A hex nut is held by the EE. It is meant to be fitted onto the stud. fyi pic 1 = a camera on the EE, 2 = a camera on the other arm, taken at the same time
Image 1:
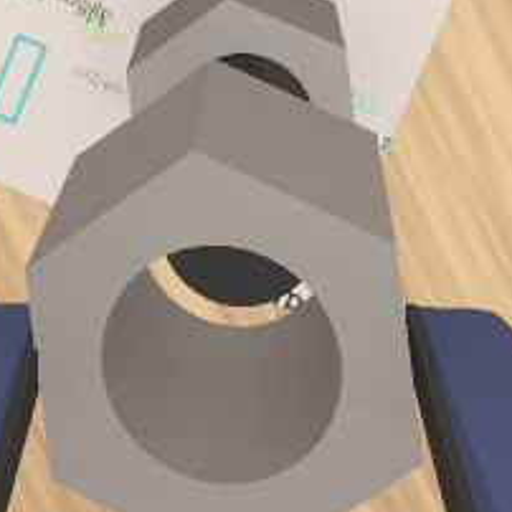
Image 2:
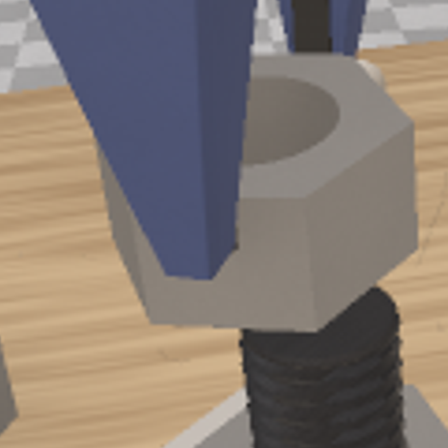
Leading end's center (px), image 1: [234, 230]
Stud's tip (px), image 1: [240, 229]
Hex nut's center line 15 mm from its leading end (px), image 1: [222, 345]
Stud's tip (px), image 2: [318, 313]
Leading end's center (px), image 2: [261, 245]
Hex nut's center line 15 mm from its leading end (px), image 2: [249, 134]
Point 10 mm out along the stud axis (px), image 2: [312, 242]
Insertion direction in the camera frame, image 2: [-0.01, 0.87, 0.49]
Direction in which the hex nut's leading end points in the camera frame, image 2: [0.00, 0.85, 0.53]
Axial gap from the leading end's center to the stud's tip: 9.1 mm
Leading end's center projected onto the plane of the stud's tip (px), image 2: [268, 309]
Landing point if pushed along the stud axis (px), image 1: [236, 177]

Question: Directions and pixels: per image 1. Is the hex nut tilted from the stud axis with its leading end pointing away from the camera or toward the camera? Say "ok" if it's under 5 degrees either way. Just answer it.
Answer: ok

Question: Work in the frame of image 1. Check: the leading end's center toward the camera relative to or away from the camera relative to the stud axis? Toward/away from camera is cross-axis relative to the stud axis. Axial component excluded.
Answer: Toward

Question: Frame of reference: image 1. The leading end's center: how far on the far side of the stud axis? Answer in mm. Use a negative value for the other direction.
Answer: -6.1

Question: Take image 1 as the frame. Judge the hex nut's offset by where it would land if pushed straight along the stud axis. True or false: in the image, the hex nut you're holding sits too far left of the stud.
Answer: True

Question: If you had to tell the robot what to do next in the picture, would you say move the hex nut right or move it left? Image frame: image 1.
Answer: I'd say move it right.

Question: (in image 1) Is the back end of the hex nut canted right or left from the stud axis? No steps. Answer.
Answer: Left

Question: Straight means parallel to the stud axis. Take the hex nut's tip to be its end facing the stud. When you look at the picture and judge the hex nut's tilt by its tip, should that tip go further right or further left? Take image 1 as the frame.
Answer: The tip should go further left.

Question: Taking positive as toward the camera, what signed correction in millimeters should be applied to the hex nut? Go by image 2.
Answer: +1.7 mm

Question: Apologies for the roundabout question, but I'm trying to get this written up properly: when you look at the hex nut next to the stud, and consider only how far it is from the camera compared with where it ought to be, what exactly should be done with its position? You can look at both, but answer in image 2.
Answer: Move it closer to the camera
